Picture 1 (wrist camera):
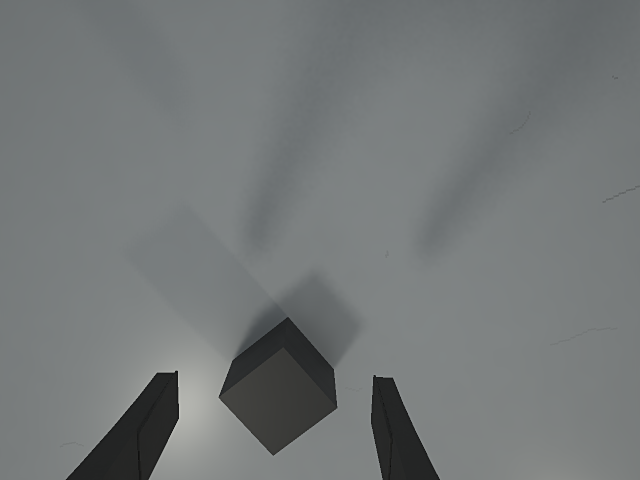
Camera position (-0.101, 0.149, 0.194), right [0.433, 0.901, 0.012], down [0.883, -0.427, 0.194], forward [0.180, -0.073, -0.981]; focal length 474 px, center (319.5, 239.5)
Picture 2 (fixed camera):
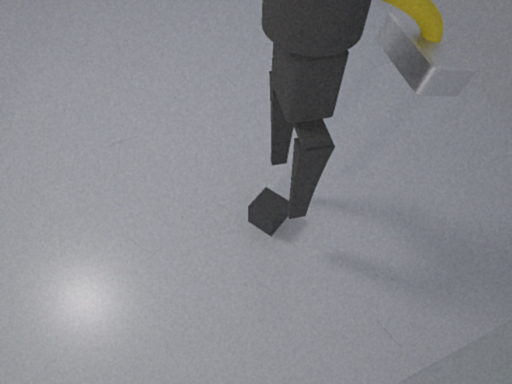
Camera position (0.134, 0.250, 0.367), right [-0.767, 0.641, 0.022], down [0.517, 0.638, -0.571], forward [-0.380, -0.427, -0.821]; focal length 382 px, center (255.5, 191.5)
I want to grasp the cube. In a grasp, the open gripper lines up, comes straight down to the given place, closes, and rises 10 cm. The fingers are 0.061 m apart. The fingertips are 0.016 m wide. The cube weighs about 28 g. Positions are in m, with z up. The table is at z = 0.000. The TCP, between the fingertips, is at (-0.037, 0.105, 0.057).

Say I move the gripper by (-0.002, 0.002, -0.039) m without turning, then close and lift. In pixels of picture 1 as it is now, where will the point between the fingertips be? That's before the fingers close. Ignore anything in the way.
(285, 338)

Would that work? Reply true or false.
false
